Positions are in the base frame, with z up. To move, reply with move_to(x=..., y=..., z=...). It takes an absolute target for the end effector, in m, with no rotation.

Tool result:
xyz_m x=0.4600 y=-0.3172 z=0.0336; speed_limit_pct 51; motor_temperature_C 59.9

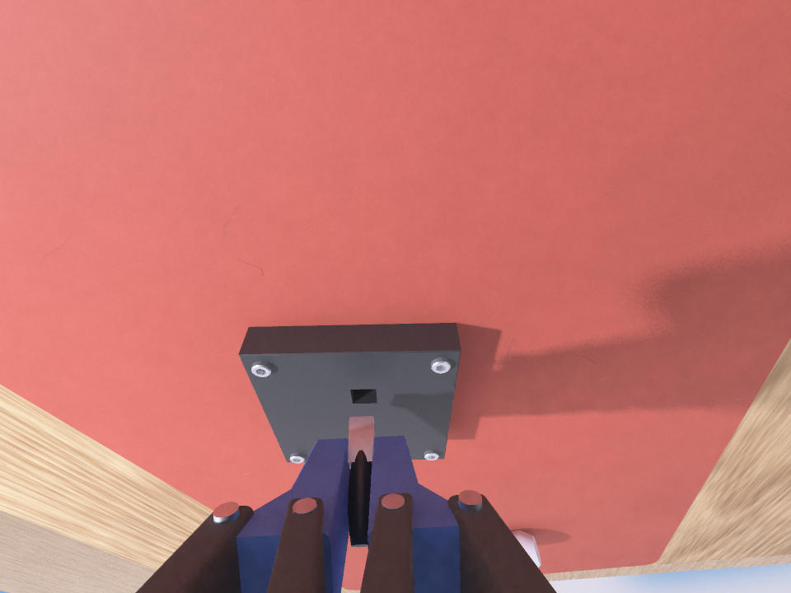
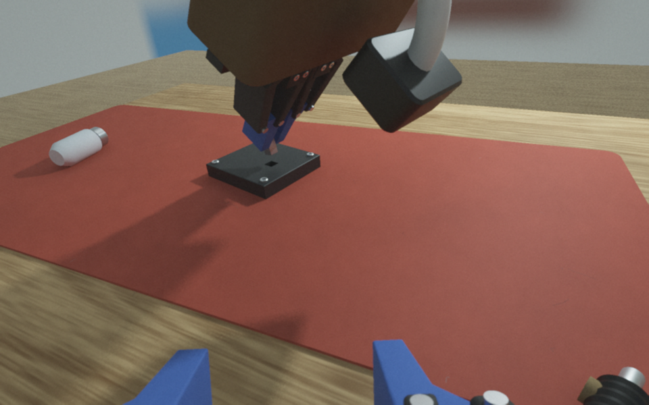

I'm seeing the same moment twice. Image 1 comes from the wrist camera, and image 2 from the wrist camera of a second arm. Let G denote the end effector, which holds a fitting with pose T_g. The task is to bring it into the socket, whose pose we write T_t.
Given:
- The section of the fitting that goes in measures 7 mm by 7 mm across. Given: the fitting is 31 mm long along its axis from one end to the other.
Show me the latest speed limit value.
51%
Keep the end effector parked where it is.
move_to(x=0.4600, y=-0.3172, z=0.0336)
